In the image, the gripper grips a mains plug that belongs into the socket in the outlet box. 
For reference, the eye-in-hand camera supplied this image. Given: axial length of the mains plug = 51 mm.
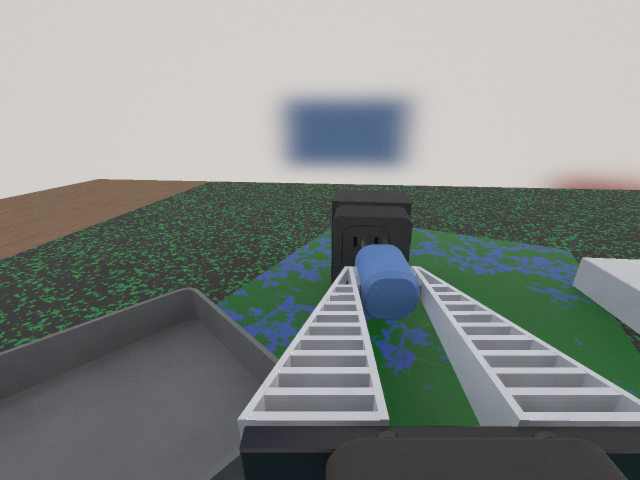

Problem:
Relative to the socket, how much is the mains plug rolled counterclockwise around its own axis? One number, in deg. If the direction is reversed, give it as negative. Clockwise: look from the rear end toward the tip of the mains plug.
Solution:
0
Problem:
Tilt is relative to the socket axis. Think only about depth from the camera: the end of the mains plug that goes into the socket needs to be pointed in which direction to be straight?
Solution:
Away from the camera
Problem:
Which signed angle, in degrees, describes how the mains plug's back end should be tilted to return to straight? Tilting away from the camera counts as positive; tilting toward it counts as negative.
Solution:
-3°
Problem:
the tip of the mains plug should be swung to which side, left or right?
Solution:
right
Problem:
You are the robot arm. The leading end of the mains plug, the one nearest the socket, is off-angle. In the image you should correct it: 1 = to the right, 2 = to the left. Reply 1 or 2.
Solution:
1
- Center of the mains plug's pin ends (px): (372, 250)
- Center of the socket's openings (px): (365, 249)
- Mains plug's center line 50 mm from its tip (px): (390, 297)
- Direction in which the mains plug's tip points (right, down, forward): [0.00, -0.39, 0.92]
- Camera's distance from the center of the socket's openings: 18.3 cm
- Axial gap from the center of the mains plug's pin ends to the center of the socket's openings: 0.9 mm
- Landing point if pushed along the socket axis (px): (372, 250)
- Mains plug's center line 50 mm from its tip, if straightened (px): (377, 294)
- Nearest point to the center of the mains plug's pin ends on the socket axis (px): (365, 250)
